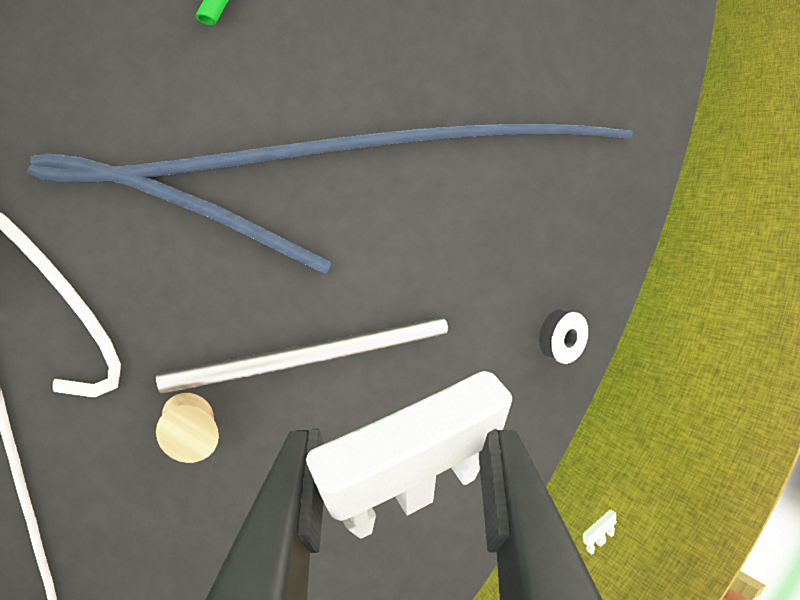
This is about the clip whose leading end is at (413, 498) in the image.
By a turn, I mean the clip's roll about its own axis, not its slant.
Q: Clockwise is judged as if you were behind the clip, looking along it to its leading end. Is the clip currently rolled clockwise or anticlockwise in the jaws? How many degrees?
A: Anticlockwise, 29°
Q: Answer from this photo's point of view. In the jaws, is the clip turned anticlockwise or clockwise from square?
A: Anticlockwise
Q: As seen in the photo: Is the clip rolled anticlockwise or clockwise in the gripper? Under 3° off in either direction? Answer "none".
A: Anticlockwise
